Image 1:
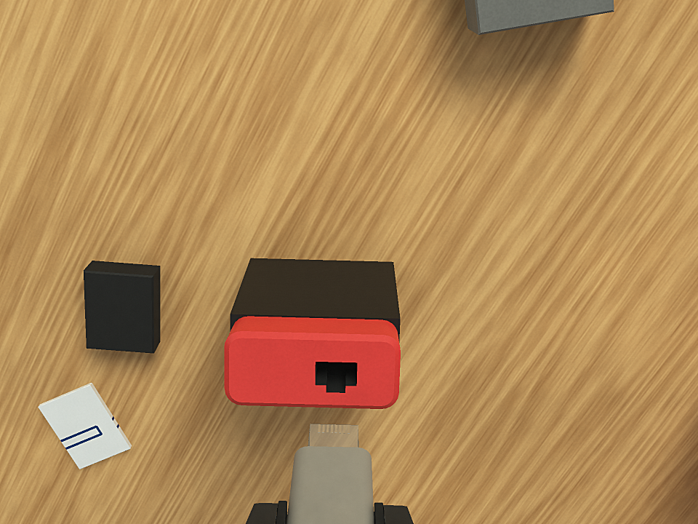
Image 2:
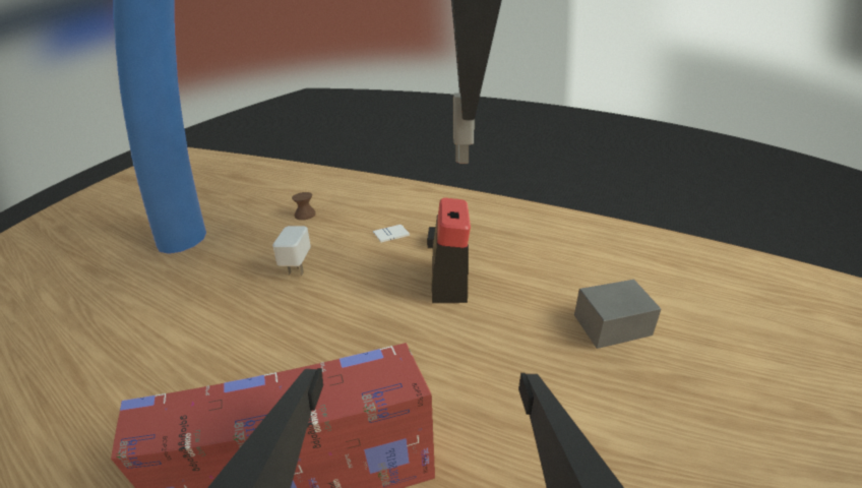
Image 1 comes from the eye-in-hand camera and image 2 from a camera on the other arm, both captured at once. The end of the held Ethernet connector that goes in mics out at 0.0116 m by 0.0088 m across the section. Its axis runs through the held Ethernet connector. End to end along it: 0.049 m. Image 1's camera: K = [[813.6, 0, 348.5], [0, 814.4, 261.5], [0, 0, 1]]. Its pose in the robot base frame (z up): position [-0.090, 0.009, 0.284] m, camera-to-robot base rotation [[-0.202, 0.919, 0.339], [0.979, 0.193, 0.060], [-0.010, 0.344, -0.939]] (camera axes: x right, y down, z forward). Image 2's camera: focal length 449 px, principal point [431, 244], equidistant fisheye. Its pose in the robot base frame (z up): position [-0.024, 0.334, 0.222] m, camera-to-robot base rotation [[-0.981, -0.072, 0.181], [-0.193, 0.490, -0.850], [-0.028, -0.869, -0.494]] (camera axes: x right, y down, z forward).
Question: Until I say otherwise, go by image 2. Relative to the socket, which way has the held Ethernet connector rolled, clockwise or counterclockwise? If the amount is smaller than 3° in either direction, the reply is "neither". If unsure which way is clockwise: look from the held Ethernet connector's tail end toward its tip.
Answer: neither
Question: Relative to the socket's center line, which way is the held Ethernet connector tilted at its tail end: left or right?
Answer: left
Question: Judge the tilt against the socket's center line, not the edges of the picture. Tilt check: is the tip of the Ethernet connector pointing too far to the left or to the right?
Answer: right
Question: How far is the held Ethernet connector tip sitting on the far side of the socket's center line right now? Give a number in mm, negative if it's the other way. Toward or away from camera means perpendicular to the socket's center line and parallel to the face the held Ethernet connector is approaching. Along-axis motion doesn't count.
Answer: 0
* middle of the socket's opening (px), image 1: [336, 373]
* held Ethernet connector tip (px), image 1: [333, 435]
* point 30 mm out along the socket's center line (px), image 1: [333, 414]
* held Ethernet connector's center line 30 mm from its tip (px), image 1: [330, 514]
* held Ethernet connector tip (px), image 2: [463, 161]
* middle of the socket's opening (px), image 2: [454, 215]
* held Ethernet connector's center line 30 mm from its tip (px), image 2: [463, 121]
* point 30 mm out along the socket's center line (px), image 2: [459, 179]
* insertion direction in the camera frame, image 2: [-0.10, 0.86, 0.49]
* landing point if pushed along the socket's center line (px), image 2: [455, 215]
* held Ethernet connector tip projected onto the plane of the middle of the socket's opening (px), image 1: [337, 371]
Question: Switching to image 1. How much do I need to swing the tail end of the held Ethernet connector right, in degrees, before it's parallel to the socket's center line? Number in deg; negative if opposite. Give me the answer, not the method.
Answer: -1
